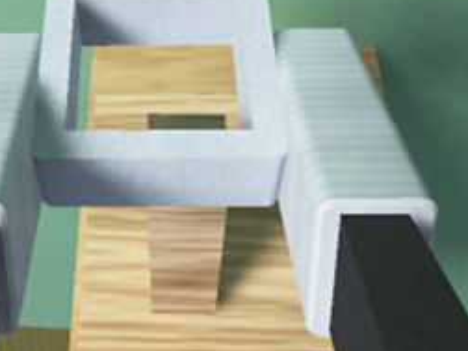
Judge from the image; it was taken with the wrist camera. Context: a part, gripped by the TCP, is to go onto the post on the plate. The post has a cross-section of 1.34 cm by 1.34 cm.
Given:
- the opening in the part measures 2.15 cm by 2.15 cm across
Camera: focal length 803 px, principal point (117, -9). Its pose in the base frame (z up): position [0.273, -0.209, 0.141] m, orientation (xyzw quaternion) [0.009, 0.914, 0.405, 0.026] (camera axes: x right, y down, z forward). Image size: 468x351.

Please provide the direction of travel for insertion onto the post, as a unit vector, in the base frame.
[-0.01, 1.00, 0.00]
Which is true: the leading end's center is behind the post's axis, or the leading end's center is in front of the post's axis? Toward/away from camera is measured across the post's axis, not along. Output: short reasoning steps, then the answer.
Leading end at (157, 108), post at (187, 147)
Gap along the axis ≈ 27.6 mm
Pushed straight on, it lands at (159, 206)
Its miss has a component of 59.4 px toward the viewer
Scale that way ≈ 5.48 px/mm
Offset = 59.4 / 5.48 = 10.8 mm
=> In front
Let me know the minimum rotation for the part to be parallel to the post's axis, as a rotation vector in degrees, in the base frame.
[0, 0, 0]
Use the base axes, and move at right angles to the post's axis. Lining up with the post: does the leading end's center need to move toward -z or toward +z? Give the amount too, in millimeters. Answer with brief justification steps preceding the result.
Move to the right ≈ 4.4 mm, along [-1.00, -0.01, 0.01]
Move away from the viewer ≈ 10.8 mm, along [-0.01, 0.00, -1.00]
z: 4.4 × 0.01 + 10.8 × -1.0 = -10.8 mm
=> -z, 10.8 mm
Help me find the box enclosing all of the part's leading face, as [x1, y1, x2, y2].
[41, 24, 278, 208]
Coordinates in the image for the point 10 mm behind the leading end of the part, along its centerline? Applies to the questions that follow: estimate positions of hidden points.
(157, 63)
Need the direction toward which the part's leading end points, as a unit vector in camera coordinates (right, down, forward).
[0.05, 0.67, 0.74]
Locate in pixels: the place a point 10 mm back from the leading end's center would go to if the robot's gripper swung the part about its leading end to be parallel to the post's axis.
(157, 63)
